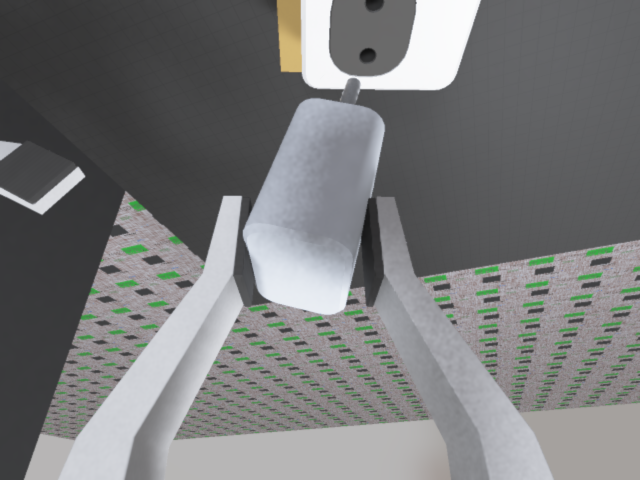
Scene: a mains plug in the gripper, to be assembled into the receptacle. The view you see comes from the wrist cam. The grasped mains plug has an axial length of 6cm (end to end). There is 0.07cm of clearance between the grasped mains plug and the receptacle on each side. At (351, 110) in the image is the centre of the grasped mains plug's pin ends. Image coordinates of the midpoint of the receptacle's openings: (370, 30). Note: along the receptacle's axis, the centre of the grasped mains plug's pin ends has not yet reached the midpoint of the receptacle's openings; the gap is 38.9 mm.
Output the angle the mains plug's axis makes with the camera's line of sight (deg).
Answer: 39.3

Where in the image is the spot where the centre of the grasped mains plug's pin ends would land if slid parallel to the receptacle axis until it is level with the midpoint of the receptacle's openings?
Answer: (344, 41)

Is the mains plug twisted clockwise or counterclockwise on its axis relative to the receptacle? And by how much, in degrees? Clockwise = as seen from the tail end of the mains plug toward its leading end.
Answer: 0.0°

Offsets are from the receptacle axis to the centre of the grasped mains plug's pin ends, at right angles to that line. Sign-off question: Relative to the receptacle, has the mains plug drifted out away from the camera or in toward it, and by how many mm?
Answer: Out away from the camera, 1.9 mm

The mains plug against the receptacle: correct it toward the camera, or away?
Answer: toward the camera

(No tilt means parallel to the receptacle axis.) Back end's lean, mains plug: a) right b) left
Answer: b

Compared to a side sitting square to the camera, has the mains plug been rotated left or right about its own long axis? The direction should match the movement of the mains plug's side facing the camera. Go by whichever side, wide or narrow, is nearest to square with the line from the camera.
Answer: left

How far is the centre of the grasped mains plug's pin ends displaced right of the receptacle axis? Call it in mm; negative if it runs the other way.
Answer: -9.5

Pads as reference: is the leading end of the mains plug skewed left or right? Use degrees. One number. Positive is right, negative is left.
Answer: 15.0

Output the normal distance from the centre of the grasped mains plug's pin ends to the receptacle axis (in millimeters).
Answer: 9.7
